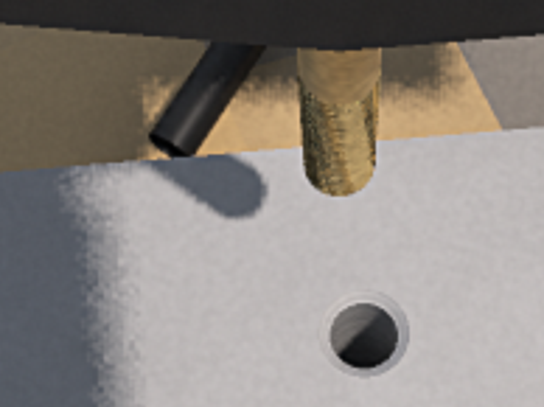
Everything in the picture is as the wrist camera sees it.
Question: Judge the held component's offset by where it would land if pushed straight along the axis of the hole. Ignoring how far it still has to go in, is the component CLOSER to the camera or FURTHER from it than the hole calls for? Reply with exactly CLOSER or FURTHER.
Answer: FURTHER
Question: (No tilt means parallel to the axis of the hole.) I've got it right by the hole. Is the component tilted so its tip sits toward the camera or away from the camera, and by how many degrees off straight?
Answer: Tip away from the camera, 2°
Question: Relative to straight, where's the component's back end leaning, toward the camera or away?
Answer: It's leaning toward the camera.
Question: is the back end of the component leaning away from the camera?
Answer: no
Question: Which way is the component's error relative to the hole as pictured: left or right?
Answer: Left
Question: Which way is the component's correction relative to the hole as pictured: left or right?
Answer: Right
